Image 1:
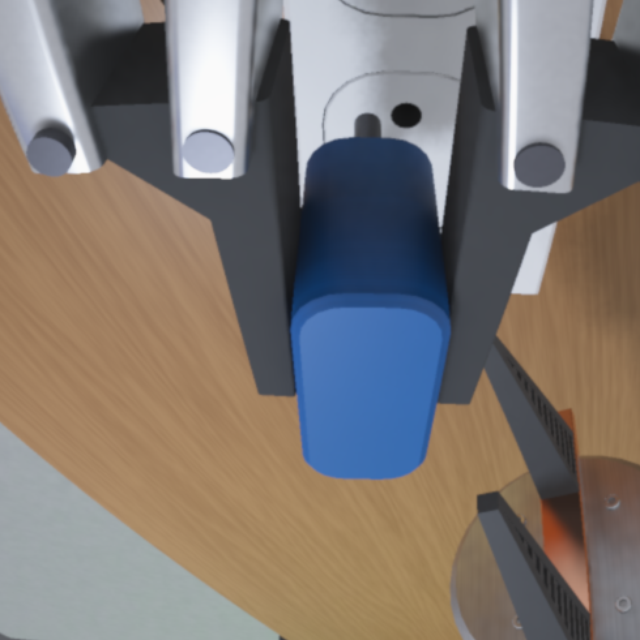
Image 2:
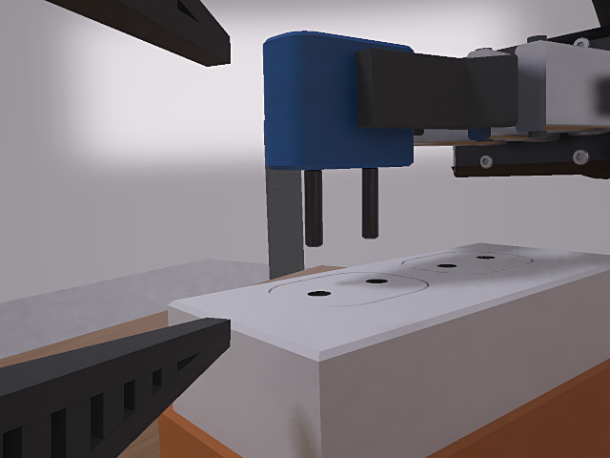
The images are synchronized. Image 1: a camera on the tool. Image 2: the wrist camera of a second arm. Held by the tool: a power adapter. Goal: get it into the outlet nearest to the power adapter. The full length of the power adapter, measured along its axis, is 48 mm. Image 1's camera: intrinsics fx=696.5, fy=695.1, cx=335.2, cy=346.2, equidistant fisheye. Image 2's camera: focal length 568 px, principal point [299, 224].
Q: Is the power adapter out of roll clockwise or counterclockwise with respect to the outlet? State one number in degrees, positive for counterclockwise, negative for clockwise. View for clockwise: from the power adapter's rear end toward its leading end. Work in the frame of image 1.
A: -1
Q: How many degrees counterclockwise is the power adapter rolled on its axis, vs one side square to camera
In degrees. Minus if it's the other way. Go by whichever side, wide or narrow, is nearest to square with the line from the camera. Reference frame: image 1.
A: -2
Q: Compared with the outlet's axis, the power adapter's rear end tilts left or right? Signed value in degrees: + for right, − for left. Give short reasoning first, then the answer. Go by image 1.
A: Leading end at [366, 168]
30 mm back along its center line: [367, 298]
If it were straight, that would be at [361, 298]
The difference has a component of 5.4 px right
At about 7.14 px/mm, that's 5.4 / 7.14 = 0.8 mm
Its rear end leans asin(0.8 / 30) = 2° that way, so its leading end points left
Final answer: +2
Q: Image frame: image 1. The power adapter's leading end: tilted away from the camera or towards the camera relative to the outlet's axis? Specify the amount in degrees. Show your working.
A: If it were straight, the power adapter would be seen about 37° from end-on
It's seen about 37° from end-on
Its rear end leans 37 - 37 = 0°
Final answer: 0°
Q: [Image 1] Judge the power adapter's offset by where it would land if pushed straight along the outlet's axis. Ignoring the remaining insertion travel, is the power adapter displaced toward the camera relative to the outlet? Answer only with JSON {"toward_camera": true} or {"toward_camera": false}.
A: {"toward_camera": true}
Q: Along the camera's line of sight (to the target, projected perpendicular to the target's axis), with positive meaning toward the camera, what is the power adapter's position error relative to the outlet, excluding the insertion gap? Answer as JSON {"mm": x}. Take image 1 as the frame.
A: {"mm": 5.0}
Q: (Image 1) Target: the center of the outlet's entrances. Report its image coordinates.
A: [404, 158]
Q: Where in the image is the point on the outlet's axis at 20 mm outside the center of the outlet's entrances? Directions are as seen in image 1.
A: [407, 230]
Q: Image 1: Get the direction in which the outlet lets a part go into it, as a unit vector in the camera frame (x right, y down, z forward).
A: [0.05, -0.79, 0.61]
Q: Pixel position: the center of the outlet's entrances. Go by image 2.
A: [349, 287]
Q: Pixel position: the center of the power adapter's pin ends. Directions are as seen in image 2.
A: [343, 242]
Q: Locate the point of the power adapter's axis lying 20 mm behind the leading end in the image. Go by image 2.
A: [342, 162]
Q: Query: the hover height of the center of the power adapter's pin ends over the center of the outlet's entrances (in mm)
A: 9.8
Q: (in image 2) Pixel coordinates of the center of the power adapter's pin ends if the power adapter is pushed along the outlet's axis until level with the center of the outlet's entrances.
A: [344, 280]
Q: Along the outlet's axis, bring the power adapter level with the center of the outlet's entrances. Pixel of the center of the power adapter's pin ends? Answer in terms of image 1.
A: [367, 135]
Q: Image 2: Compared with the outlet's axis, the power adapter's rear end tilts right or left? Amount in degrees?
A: 1° right
